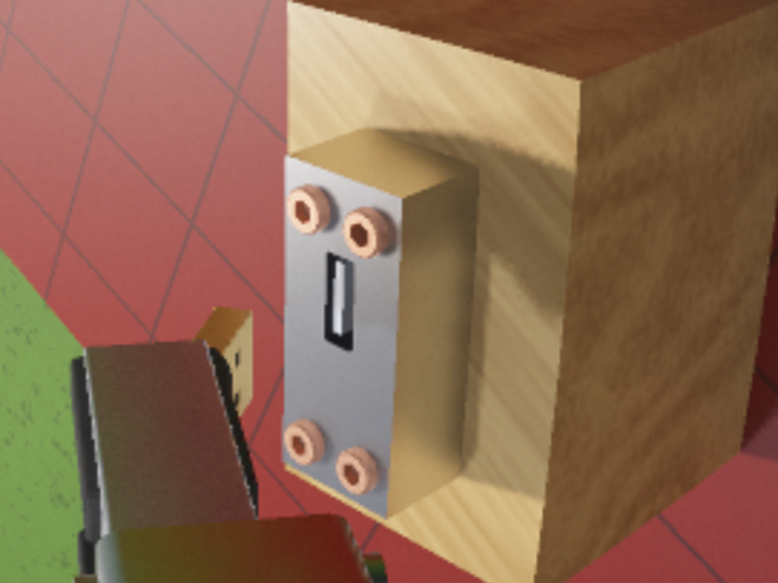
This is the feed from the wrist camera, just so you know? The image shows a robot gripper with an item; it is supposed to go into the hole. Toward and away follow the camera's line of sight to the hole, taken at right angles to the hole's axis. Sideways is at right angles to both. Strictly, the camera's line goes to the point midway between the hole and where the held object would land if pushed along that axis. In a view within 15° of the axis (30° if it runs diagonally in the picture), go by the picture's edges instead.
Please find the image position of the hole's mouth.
(339, 302)

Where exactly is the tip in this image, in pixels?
(235, 352)

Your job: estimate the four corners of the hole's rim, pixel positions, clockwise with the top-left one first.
(326, 250), (354, 262), (352, 353), (324, 340)

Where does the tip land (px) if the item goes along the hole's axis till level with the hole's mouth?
(325, 311)

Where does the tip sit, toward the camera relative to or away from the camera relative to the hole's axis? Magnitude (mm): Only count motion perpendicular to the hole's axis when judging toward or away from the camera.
Away, 3.1 mm

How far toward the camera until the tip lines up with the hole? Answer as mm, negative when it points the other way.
3.1

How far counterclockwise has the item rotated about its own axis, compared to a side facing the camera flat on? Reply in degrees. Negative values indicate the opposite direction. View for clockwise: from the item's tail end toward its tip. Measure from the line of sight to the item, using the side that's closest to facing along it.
29

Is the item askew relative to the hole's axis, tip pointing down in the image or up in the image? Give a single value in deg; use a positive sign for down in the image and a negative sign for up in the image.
-18

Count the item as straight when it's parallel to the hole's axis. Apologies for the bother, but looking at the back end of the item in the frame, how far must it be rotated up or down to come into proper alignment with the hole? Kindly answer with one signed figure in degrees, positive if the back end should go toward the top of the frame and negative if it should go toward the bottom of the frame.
+18°

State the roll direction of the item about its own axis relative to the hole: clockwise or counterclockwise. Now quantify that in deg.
Clockwise, 1°

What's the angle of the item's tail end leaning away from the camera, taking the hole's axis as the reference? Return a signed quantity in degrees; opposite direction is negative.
-23

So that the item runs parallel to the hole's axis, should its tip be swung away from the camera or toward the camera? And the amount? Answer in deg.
Toward, 23°
